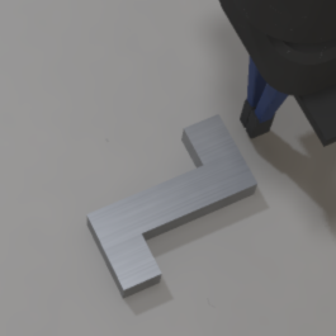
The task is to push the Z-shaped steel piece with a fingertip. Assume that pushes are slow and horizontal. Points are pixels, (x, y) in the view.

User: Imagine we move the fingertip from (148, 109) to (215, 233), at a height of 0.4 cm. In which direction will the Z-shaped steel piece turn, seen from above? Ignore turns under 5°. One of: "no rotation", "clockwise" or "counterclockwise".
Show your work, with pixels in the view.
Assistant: In the view, it goes mostly down.
The center of mass is at (171, 204).
The push's line passes right of the center of mass.
Pushing down, right of the center of mass, turns it clockwise.
Answer: clockwise
